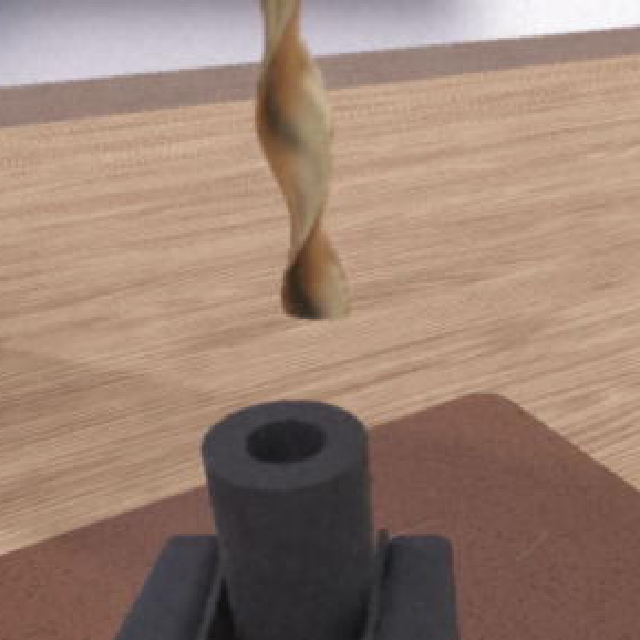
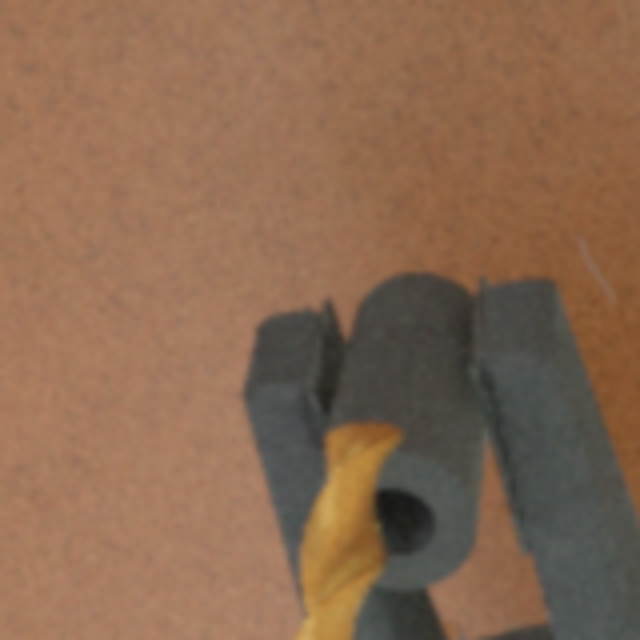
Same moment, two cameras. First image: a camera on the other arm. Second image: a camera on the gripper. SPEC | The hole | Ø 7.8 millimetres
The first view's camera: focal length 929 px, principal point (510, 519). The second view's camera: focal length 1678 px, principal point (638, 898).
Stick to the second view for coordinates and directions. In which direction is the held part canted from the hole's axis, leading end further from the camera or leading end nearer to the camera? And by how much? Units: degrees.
nearer, 4 deg
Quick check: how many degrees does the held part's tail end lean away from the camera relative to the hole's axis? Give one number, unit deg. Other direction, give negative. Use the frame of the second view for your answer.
4
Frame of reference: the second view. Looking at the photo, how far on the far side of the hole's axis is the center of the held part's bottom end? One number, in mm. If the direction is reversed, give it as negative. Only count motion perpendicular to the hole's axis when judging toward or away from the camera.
-12.9
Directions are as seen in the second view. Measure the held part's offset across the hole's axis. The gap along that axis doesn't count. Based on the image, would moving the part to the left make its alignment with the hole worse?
Yes
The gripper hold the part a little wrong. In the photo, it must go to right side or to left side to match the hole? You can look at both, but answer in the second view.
Right side
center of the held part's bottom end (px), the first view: (316, 312)
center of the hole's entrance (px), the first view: (285, 441)
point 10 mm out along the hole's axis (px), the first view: (273, 347)
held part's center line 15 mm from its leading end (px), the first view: (299, 167)
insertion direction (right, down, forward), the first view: [-0.04, 0.79, 0.61]
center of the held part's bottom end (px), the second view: (364, 438)
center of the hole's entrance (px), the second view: (394, 522)
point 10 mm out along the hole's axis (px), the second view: (384, 586)
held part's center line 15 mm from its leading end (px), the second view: (346, 550)
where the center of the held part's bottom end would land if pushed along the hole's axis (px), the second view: (372, 395)
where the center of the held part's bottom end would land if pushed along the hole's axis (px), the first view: (322, 373)
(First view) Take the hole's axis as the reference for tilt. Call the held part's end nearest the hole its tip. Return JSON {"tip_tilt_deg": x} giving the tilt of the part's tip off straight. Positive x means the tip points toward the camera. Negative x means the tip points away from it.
{"tip_tilt_deg": -4}
